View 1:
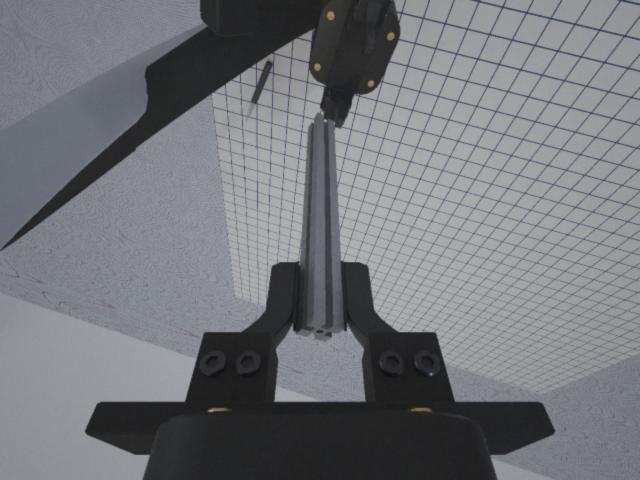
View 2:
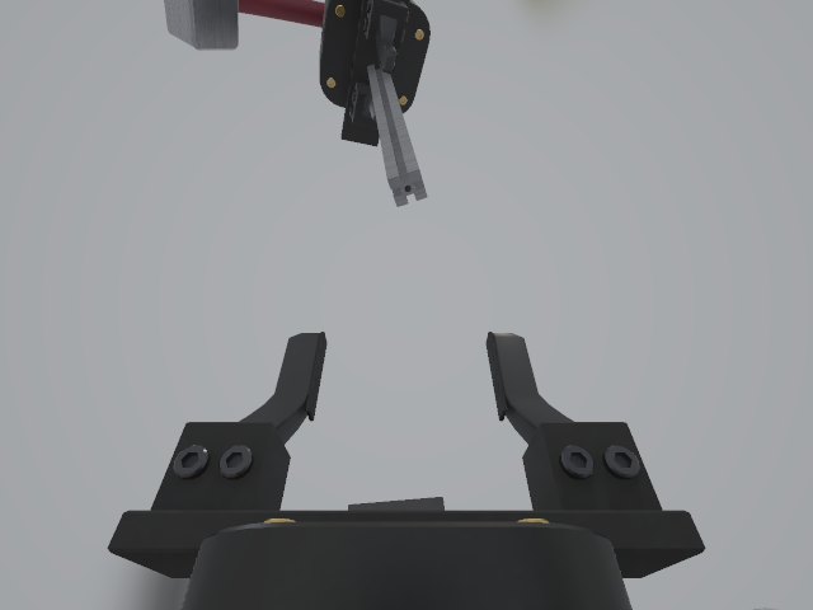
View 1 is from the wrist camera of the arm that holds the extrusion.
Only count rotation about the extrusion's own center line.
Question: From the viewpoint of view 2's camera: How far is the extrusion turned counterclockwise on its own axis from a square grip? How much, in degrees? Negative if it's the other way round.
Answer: 32
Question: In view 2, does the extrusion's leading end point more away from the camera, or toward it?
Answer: toward
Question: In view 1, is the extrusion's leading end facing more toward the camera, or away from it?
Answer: away
